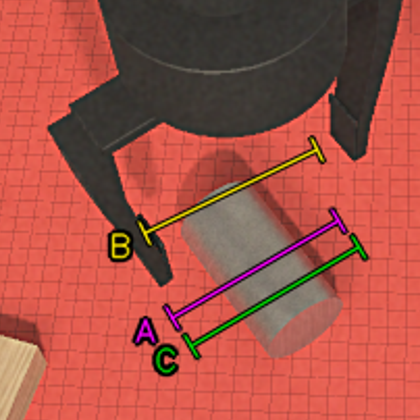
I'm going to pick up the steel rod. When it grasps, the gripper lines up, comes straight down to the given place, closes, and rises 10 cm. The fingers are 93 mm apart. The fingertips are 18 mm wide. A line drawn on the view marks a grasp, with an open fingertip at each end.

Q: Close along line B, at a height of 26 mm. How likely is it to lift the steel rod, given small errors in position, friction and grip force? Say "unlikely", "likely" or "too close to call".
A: unlikely
